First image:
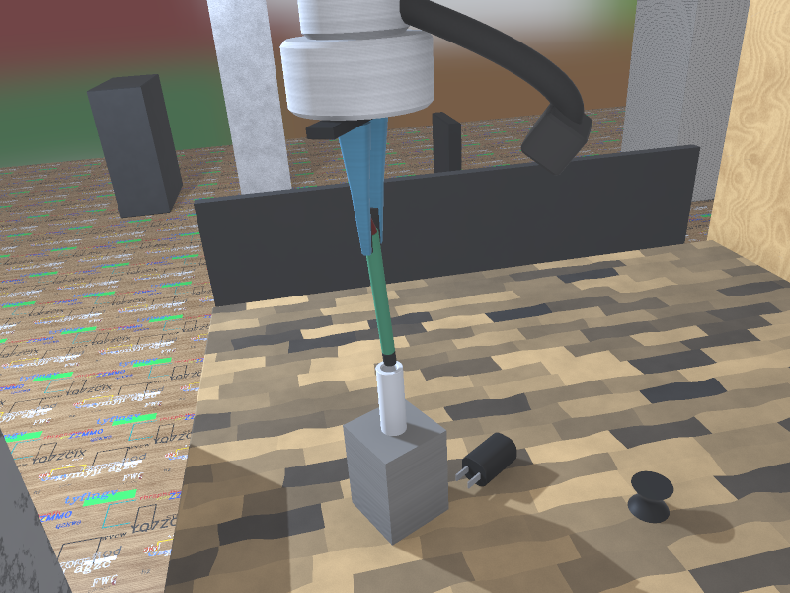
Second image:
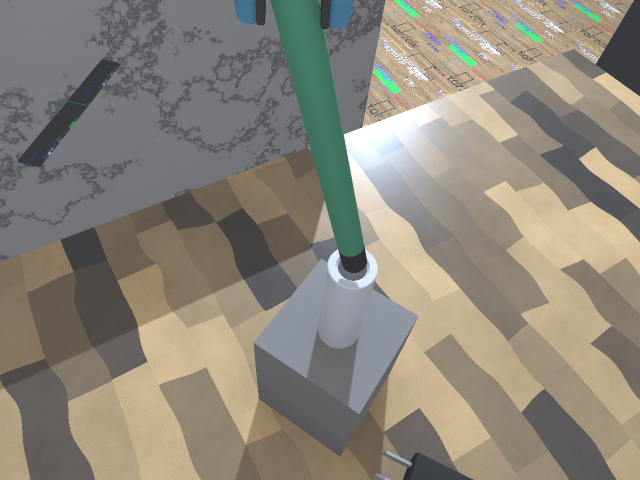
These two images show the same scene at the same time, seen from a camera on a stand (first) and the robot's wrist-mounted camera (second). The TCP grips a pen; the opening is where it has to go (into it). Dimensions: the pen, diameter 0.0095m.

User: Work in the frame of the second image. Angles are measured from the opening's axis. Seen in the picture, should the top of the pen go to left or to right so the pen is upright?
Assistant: right

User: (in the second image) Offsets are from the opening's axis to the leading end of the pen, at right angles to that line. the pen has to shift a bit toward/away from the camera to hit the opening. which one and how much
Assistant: away, 1 mm

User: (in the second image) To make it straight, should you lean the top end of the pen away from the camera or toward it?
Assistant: away

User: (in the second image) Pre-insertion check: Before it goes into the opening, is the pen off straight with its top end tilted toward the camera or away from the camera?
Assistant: Its top end is tilted 6° toward the camera.
